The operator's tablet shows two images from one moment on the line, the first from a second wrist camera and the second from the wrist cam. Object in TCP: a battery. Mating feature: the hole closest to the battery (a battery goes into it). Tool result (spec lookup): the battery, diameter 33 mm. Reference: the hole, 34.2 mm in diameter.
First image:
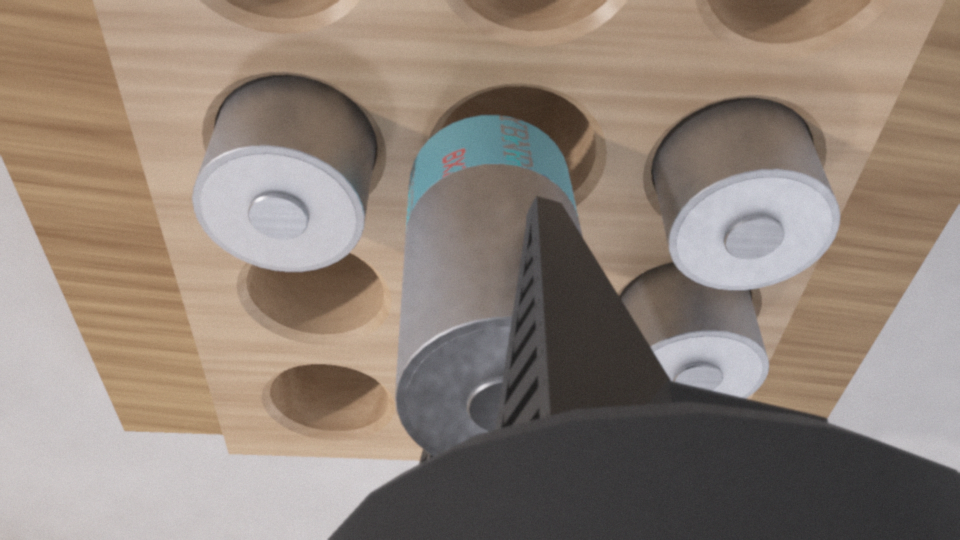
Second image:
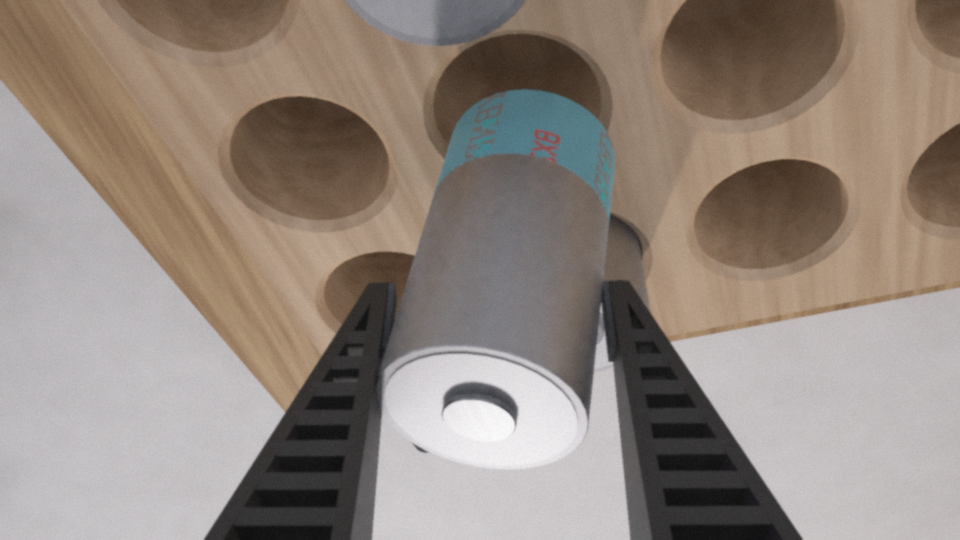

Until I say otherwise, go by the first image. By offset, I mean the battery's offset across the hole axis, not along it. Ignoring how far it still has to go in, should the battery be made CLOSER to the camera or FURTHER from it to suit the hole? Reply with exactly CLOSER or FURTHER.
CLOSER
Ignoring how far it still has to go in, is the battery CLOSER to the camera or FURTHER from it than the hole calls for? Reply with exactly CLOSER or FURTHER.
FURTHER
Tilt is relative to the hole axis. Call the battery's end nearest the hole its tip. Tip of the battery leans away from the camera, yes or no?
Yes
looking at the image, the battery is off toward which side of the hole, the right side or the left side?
the left side
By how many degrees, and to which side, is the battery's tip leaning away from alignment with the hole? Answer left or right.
3 degrees, left
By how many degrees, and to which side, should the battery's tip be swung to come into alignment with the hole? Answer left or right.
3 degrees, right
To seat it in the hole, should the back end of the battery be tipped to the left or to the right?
left
